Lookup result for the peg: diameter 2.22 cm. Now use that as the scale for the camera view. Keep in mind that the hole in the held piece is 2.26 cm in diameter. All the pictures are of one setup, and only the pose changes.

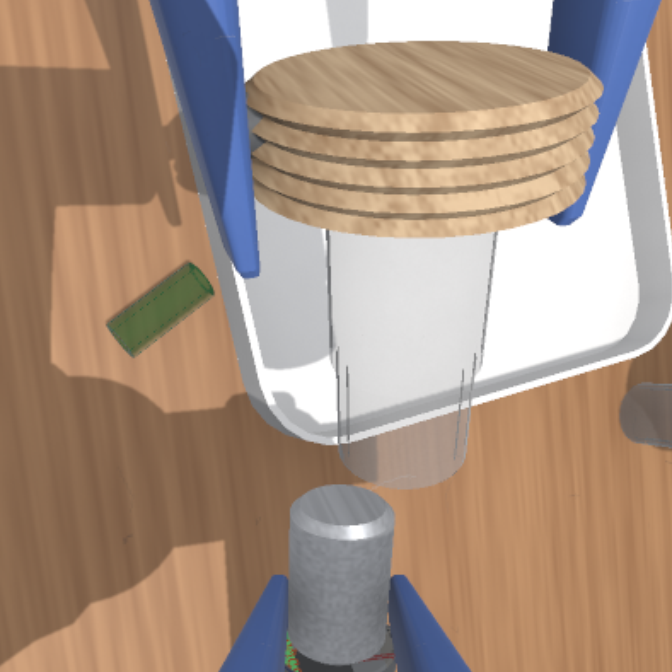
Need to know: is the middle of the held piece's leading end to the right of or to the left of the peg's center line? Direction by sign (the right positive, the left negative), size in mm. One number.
+11.5
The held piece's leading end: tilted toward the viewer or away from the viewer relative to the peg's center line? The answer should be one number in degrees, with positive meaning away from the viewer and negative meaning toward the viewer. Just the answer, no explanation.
+15
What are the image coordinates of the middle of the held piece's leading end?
(401, 447)
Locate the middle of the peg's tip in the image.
(342, 504)
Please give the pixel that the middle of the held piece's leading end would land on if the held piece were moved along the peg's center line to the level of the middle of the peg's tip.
(397, 498)
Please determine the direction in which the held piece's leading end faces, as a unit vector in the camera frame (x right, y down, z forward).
[0.04, 0.80, 0.60]

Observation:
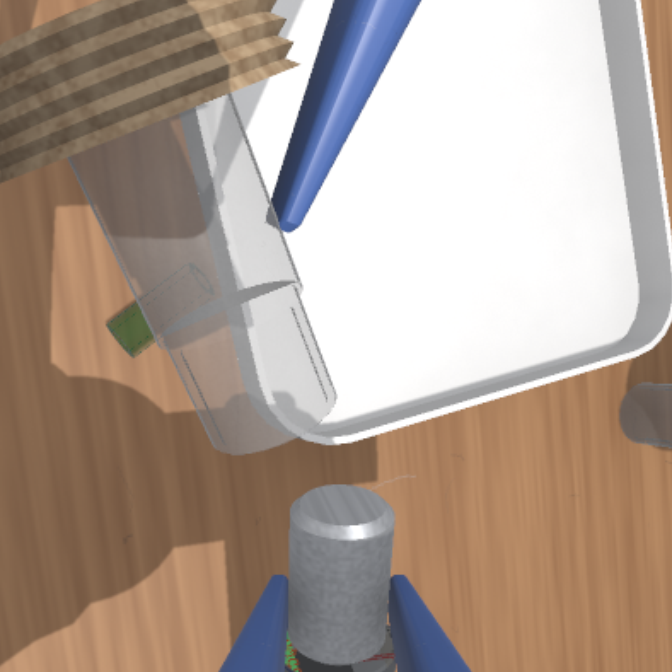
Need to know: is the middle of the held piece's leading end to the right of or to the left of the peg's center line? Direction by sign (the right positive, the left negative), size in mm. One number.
-14.5
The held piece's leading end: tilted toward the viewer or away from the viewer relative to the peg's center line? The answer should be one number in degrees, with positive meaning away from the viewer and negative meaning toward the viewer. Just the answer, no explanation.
+5
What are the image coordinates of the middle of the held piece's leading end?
(273, 417)
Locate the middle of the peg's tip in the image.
(342, 504)
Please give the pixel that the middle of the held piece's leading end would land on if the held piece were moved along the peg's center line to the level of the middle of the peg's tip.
(273, 505)
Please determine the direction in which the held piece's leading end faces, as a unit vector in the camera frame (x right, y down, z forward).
[0.33, 0.84, 0.43]

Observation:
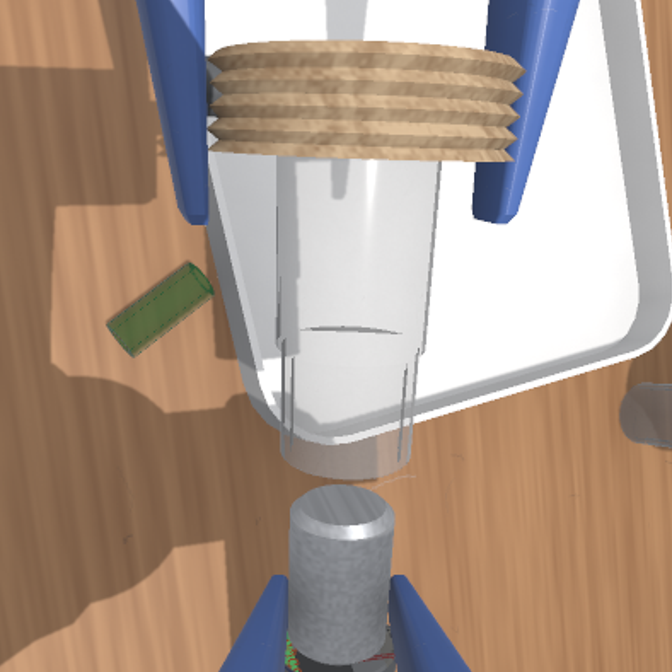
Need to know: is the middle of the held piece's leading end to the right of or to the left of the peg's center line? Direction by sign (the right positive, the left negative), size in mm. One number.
0.0
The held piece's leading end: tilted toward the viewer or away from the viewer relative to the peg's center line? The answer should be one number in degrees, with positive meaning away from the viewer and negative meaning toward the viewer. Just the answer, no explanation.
0
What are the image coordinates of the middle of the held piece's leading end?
(345, 451)
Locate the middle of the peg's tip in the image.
(342, 504)
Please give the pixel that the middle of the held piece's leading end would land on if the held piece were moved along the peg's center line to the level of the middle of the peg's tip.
(342, 504)
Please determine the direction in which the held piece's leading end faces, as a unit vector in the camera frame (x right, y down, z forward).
[-0.03, 0.93, 0.37]

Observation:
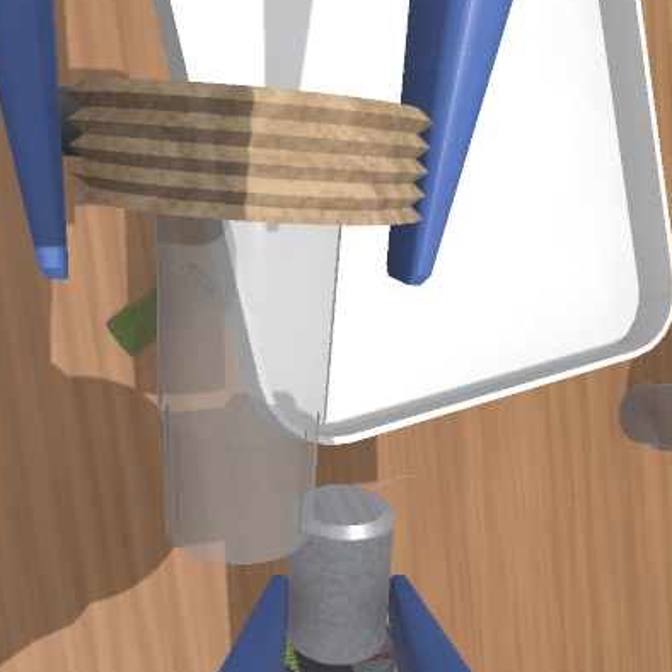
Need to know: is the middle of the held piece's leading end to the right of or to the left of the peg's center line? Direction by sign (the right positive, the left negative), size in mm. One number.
-20.2
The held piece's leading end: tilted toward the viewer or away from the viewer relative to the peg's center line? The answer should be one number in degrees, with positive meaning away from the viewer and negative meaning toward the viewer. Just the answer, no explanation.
-1
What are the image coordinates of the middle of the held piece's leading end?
(239, 526)
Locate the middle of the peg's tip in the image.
(342, 504)
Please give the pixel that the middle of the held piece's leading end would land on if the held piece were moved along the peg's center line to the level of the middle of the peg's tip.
(239, 548)
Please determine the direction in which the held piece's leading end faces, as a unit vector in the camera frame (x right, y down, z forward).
[-0.07, 0.93, 0.36]
